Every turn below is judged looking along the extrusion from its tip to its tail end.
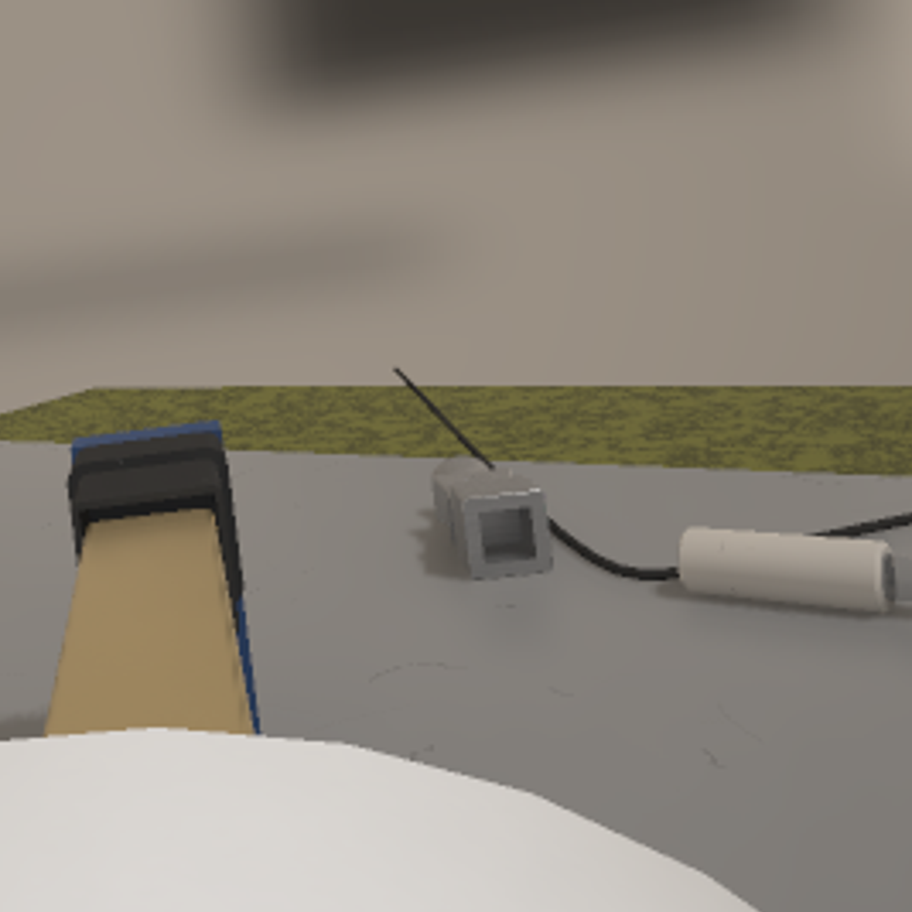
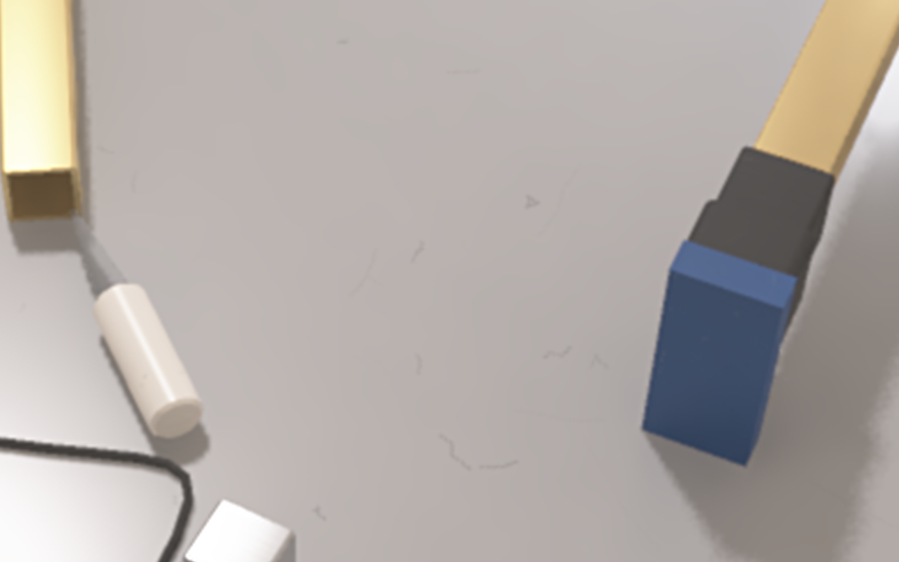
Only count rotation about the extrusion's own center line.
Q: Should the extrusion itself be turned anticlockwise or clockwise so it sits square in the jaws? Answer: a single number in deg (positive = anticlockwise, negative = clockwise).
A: 7
